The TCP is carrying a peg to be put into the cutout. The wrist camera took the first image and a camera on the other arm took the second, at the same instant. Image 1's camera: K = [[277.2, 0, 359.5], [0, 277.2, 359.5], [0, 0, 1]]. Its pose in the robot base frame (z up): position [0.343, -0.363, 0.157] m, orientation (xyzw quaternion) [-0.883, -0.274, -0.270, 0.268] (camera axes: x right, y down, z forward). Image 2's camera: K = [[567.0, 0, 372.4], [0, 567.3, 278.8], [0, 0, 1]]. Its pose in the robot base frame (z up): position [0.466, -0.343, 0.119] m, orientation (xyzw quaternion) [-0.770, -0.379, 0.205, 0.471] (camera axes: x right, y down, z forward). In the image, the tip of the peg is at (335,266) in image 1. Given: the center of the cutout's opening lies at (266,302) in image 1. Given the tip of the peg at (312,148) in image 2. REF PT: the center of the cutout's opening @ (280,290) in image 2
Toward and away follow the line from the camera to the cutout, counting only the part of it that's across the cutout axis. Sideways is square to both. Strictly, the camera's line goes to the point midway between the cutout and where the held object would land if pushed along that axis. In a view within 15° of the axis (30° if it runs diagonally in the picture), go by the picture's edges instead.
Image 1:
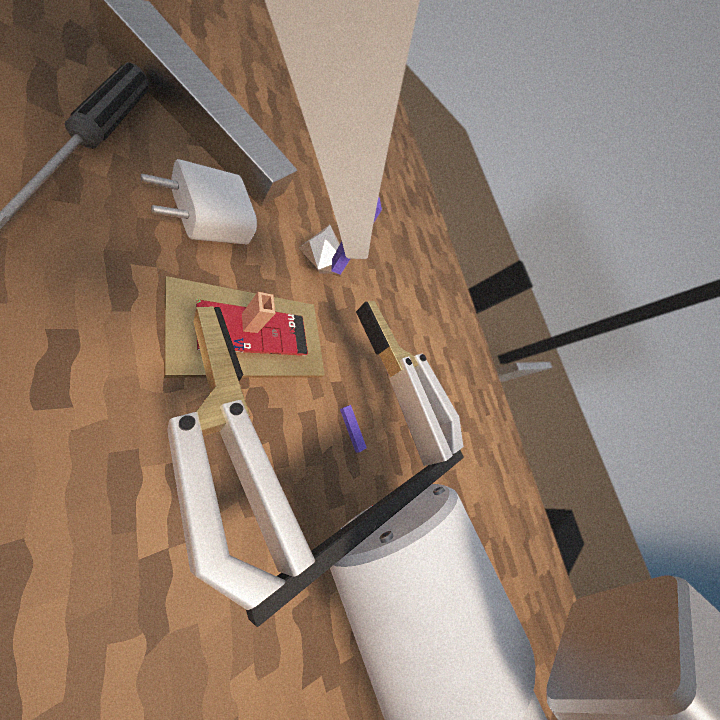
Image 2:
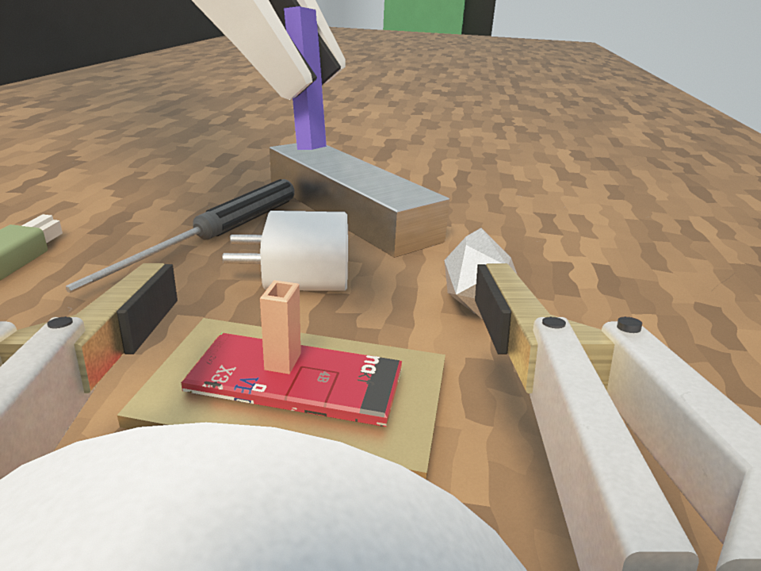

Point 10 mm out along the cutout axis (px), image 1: (274,292)
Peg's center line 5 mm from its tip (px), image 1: (341,258)
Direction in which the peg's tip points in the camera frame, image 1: [-0.49, 0.46, 0.74]
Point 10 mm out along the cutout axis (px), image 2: (278,259)
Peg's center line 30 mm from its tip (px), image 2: (300,15)
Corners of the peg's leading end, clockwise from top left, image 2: (297,149), (312,146), (326,146), (311,149)
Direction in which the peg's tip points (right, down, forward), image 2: [0.05, 0.95, 0.32]
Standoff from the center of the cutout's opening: 45 mm
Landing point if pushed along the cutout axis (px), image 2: (313,303)
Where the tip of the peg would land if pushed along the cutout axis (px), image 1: (289,313)
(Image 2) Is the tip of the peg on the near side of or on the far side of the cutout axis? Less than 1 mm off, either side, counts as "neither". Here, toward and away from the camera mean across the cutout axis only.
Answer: Near side
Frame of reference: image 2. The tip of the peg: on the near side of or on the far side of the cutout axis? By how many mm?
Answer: Near side, 8 mm
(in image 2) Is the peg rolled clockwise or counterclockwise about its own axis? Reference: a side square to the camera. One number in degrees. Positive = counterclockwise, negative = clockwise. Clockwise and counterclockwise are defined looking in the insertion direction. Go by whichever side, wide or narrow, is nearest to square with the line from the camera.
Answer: -31
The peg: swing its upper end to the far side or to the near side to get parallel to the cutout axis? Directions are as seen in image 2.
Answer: Near side
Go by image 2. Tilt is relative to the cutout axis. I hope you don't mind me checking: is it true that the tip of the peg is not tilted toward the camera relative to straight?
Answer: No
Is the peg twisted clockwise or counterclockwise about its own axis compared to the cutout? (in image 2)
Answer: Clockwise
